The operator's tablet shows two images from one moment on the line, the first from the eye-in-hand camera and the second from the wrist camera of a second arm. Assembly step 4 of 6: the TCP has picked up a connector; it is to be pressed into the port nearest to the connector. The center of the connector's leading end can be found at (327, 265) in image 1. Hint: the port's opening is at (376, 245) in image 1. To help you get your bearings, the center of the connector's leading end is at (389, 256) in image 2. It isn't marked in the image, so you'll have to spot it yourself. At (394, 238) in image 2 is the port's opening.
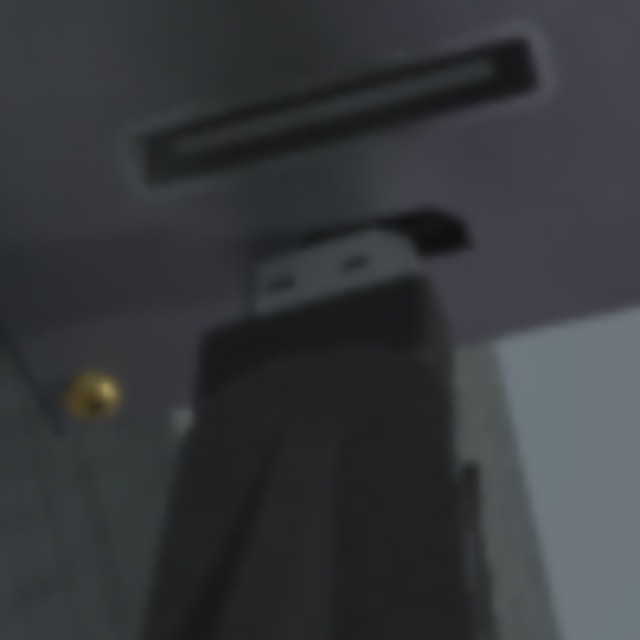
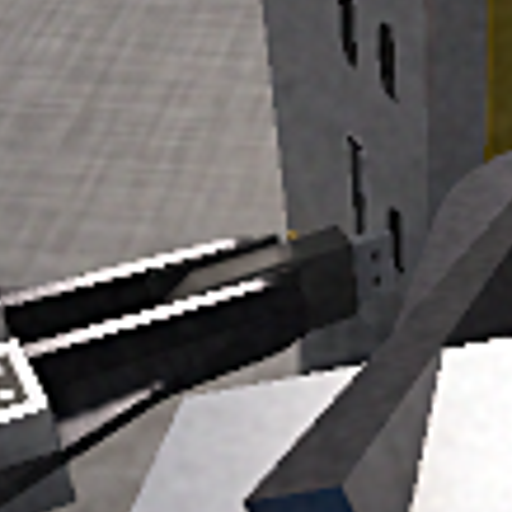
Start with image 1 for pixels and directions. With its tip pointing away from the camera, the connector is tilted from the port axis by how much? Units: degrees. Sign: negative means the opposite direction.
4.3

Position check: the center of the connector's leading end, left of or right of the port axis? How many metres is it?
left, 0.004 m

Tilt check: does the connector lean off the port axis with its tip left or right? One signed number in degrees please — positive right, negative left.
1.2
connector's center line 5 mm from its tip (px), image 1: (326, 302)
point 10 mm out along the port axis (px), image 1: (379, 327)
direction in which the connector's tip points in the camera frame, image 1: [0.05, -0.62, 0.78]
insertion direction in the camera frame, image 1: [0.02, -0.68, 0.73]
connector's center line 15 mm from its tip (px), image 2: (320, 279)
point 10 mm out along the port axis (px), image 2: (350, 255)
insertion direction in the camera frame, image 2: [0.79, -0.39, 0.48]
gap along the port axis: 0.001 m
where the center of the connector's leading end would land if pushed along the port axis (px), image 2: (395, 254)
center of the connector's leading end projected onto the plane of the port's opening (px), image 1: (327, 255)
